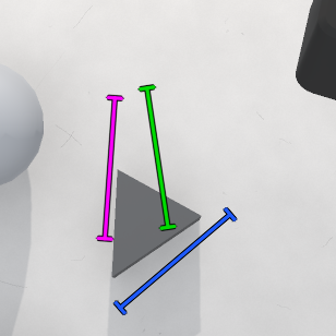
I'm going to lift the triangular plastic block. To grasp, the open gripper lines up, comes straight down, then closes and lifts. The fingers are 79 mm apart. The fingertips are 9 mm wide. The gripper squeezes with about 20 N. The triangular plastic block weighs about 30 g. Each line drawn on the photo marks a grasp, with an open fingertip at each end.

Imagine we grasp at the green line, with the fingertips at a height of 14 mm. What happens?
A finger hits the triangular plastic block on the way in.
